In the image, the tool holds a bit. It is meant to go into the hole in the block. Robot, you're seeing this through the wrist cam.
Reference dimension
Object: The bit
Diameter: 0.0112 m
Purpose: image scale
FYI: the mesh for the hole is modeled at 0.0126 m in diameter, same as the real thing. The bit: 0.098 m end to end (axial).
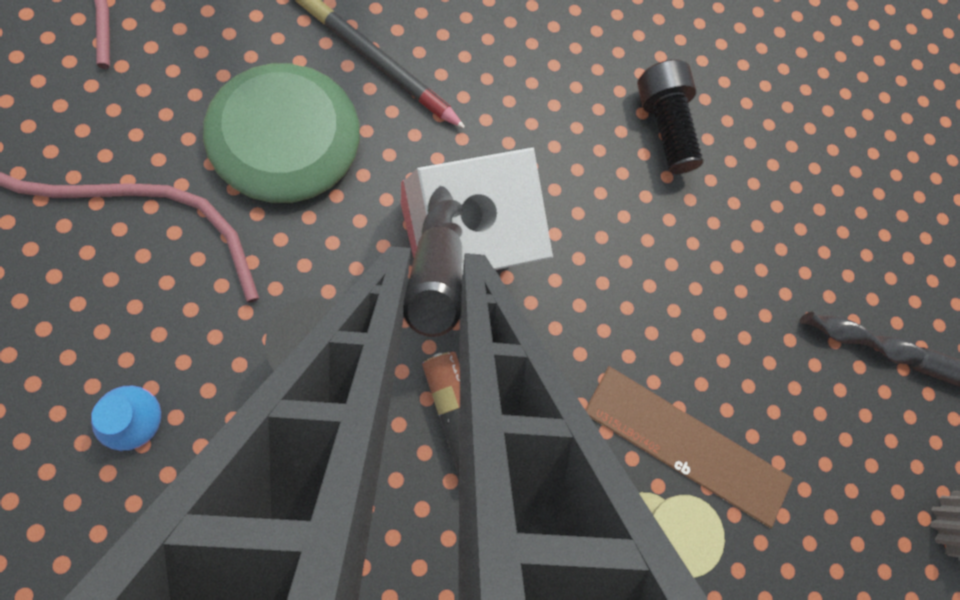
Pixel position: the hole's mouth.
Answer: (478, 213)
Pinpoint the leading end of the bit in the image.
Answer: (446, 201)
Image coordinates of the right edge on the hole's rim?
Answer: (497, 213)
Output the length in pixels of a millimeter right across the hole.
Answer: 2.9
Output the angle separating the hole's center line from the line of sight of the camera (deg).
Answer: 12 degrees
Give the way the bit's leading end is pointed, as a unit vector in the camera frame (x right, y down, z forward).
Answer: [-0.02, -0.35, 0.94]
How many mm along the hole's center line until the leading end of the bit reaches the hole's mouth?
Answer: Hard to tell from nearly end-on: probably 0 to 9 mm. A side view would settle it.
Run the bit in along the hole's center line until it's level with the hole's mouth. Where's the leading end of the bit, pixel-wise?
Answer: (445, 202)
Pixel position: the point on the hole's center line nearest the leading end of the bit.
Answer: (480, 212)
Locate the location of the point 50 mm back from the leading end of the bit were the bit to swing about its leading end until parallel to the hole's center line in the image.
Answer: (476, 191)
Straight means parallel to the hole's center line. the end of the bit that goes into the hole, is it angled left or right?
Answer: right
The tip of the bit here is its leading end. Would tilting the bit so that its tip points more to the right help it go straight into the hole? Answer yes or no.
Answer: no
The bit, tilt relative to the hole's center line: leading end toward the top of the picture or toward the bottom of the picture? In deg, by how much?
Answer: Up, 15 degrees
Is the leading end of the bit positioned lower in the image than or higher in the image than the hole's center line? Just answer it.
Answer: Higher
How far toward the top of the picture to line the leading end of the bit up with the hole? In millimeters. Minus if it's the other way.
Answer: -3.5
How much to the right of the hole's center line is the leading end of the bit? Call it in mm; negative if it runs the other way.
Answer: -11.3
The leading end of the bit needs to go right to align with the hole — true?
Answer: Yes
